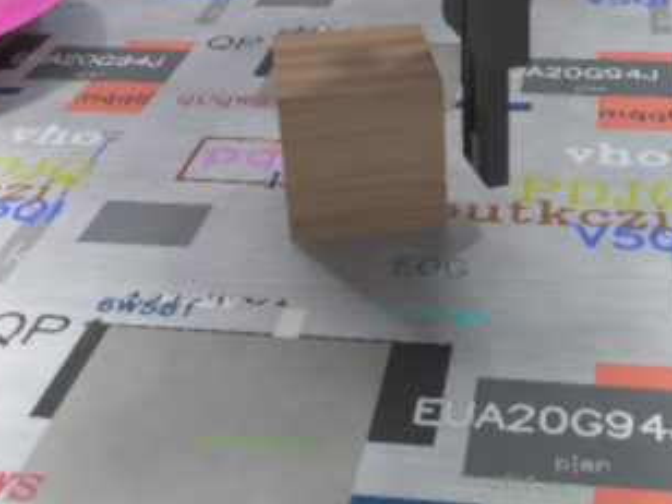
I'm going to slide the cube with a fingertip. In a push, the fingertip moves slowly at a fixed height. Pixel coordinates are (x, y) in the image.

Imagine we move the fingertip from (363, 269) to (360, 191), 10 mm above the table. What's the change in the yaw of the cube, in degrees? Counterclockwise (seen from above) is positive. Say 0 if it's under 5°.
0
